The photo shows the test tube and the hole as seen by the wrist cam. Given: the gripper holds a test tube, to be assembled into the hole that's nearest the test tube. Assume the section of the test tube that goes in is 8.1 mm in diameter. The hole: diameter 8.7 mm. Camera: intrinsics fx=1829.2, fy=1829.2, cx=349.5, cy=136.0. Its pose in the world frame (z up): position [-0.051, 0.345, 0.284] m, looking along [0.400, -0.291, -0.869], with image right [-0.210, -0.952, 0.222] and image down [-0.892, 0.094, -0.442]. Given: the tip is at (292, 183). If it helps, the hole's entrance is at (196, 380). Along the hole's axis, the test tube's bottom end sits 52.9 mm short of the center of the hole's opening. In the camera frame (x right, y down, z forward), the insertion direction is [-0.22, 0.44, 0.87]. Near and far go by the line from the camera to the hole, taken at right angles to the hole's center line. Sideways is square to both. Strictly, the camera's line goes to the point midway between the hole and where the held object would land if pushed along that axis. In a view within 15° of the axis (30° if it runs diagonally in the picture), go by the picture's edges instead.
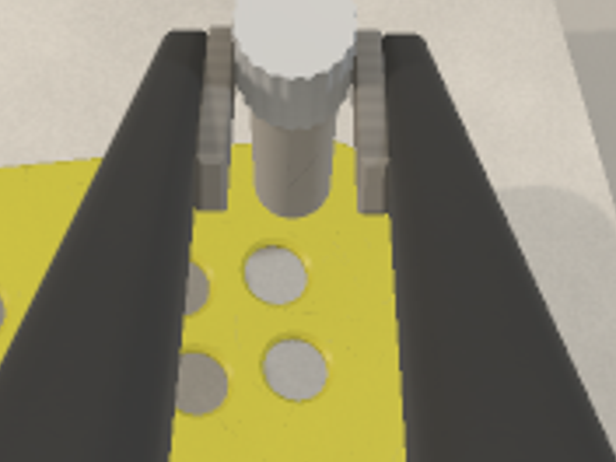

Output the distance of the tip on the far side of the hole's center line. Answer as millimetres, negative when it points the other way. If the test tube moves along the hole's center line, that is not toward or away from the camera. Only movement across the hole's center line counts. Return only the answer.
+4.5
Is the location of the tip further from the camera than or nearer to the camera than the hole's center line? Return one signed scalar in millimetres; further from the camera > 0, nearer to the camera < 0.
+4.5
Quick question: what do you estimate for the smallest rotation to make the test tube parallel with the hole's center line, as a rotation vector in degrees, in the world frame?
[13, 8, 0]
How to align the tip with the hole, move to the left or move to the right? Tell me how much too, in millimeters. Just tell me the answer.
Left, 0.6 mm
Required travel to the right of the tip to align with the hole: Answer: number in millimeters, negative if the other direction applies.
-0.6
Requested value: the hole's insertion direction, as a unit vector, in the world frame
[0.00, 0.00, -1.00]
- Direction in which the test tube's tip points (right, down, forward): [-0.03, 0.29, 0.96]
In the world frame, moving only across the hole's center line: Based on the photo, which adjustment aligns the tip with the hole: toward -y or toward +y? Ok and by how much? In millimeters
+y, 3.0 mm
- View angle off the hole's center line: 21°
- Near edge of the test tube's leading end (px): (279, 214)
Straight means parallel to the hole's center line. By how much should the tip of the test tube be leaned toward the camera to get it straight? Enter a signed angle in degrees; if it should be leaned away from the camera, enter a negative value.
13°
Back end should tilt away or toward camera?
away
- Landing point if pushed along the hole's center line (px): (214, 352)
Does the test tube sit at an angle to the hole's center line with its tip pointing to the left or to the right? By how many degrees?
Right, 6°
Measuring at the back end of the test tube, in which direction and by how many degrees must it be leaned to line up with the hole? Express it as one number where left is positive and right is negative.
-6°
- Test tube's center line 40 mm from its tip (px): (294, 58)
